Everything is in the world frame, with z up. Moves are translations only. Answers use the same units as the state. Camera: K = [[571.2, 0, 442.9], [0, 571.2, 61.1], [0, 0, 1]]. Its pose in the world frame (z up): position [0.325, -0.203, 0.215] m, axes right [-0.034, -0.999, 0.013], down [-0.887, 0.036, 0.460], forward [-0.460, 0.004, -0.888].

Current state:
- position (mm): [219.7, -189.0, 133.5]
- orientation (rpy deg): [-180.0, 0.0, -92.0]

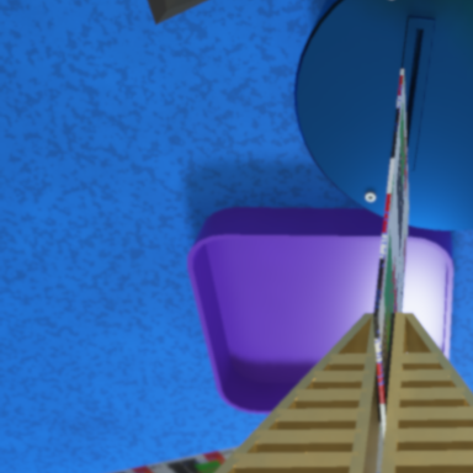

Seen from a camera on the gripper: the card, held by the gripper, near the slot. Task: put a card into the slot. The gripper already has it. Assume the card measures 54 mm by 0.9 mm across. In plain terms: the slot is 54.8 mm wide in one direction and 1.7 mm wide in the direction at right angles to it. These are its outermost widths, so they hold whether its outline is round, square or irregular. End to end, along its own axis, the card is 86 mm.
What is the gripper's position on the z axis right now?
133.5 mm
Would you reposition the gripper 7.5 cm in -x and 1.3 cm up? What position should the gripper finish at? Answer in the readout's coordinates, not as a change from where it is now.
[144.7, -189.0, 146.5]
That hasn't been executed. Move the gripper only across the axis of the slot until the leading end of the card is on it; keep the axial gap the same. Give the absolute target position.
[221.6, -190.0, 133.5]
